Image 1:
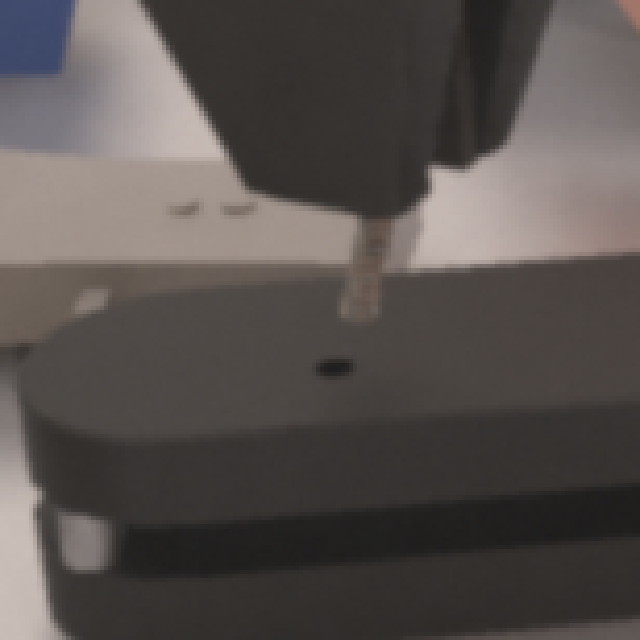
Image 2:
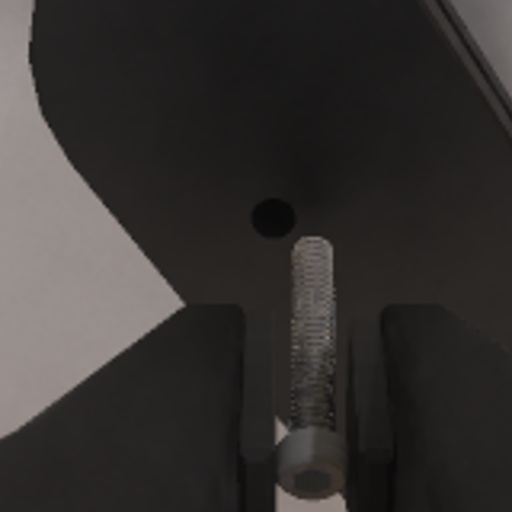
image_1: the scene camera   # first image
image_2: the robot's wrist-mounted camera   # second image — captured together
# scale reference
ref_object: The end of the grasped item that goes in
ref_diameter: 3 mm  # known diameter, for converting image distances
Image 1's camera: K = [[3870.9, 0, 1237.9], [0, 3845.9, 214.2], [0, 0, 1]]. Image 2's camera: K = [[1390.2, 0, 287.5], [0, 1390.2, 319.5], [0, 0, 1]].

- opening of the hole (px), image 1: (335, 367)
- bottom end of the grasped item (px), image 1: (358, 313)
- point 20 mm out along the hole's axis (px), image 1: (311, 146)
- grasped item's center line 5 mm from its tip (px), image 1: (367, 264)
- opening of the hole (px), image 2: (273, 218)
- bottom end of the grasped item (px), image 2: (313, 249)
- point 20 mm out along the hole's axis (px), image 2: (270, 358)
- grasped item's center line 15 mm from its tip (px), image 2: (312, 408)
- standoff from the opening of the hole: 3.8 mm
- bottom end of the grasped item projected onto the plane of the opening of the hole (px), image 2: (312, 226)
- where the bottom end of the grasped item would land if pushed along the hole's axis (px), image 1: (362, 354)

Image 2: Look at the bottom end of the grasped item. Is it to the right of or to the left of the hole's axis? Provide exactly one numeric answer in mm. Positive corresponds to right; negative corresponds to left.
2.9

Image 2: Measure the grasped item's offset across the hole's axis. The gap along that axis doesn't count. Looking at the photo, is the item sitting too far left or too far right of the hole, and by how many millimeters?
Too far right, 2.9 mm

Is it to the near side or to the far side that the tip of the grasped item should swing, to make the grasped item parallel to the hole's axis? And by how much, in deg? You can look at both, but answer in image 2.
17° to the far side

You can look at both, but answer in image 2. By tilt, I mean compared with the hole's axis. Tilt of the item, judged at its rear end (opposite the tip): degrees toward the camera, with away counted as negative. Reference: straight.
-17°

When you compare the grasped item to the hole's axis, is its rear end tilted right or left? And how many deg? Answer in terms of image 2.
1° left

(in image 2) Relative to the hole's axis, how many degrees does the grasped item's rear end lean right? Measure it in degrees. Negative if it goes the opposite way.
-1

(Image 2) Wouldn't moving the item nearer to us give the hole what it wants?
Yes

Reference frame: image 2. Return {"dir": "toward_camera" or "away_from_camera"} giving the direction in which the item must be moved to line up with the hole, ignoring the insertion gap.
{"dir": "toward_camera"}

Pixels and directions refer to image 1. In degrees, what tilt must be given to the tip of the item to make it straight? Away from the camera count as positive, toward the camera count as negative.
-11°

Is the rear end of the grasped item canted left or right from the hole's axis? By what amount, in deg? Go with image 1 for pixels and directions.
13° right

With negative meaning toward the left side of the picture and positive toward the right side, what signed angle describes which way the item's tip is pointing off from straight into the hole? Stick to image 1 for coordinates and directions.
-13°
